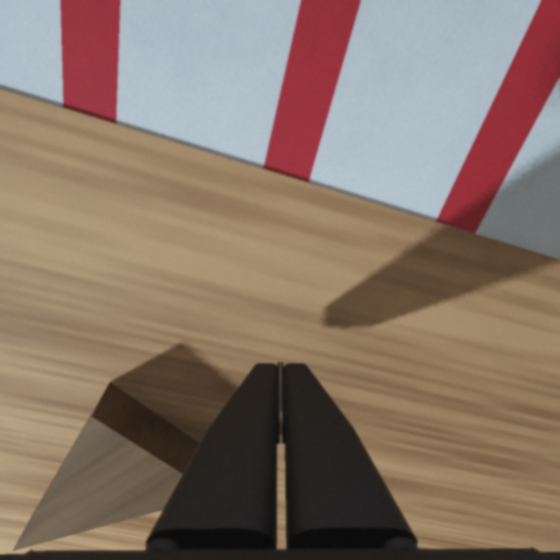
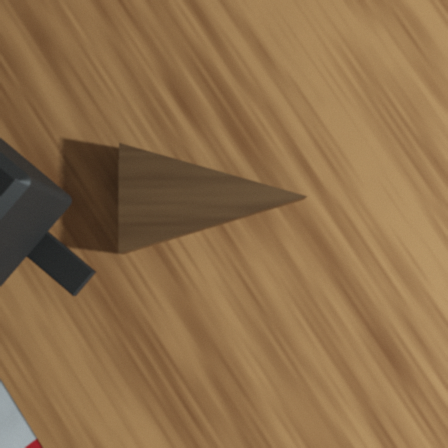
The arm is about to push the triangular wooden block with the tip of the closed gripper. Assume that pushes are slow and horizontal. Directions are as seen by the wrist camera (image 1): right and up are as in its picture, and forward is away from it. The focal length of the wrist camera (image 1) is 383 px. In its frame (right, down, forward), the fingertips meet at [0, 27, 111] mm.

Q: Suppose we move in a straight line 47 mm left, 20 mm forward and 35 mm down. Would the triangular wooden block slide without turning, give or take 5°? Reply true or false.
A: true
